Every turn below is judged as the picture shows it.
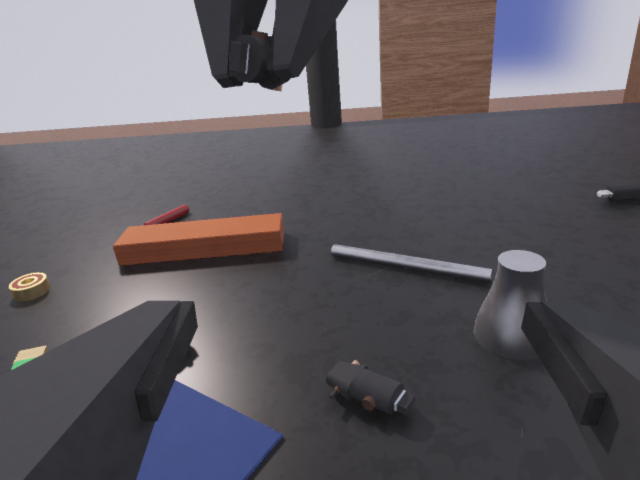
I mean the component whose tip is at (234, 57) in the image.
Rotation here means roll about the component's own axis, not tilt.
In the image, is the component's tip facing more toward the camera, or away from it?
Toward
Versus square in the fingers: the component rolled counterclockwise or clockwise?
Clockwise
